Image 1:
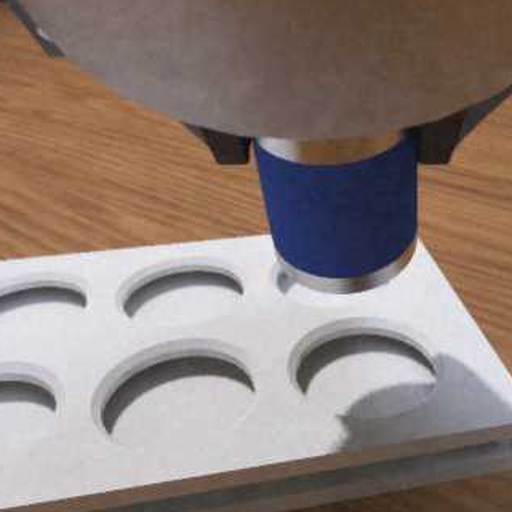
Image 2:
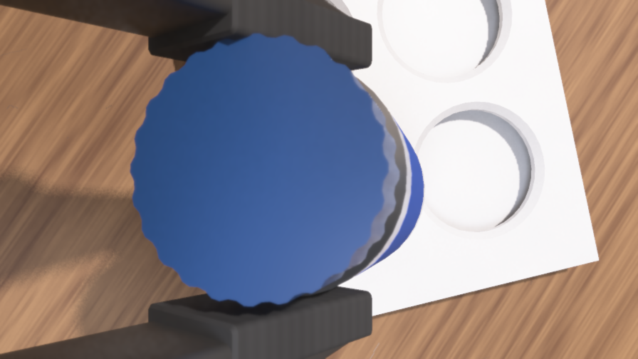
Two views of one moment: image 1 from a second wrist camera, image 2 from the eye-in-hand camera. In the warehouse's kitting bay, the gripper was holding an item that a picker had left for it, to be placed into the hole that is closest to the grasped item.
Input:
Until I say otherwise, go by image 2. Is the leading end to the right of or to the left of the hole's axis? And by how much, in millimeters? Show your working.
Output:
Leading end at (348, 190), hole at (323, 205)
Gap along the axis ≈ 32.7 mm
Pushed straight in, it lands at (331, 187)
Its miss has a component of 7.7 px right
Scale that way ≈ 3.52 px/mm
Offset = 7.7 / 3.52 = 2.2 mm
Final answer: 2.2 mm right
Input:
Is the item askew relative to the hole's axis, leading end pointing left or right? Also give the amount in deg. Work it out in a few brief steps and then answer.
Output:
Leading end at (348, 190)
50 mm back along its center line: (279, 174)
If it were straight, that would be at (401, 197)
The difference has a component of 118.9 px left
At about 7.24 px/mm, that's 118.9 / 7.24 = 16.4 mm
Its tail end leans asin(16.4 / 50) = 19° that way, so its leading end points right
Final answer: 19 degrees right
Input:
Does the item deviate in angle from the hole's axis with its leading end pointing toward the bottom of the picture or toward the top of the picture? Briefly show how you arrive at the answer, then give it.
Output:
Leading end at (348, 190)
50 mm back along its center line: (279, 174)
If it were straight, that would be at (401, 197)
The difference has a component of 22.6 px toward the top of the picture
At about 7.31 px/mm, that's 22.6 / 7.31 = 3.1 mm
Its tail end leans asin(3.1 / 50) = 4° that way, so its leading end points toward the bottom of the picture
Final answer: down
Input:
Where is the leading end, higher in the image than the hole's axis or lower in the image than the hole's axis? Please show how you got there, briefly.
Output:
Leading end at (348, 190), hole at (323, 205)
Gap along the axis ≈ 32.7 mm
Pushed straight in, it lands at (331, 187)
Its miss has a component of 17.6 px toward the top of the picture
Scale that way ≈ 3.54 px/mm
Offset = 17.6 / 3.54 = 5.0 mm
Final answer: higher
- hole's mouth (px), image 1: (366, 361)
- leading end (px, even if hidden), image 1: (346, 243)
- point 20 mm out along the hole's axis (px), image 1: (366, 293)
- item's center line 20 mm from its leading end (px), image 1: (339, 181)
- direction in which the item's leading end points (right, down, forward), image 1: [0.06, 0.77, 0.63]
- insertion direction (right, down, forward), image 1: [0.00, 0.94, 0.34]
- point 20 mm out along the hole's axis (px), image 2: (331, 209)
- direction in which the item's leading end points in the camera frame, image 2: [0.24, 0.06, 0.97]
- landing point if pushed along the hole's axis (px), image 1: (346, 356)
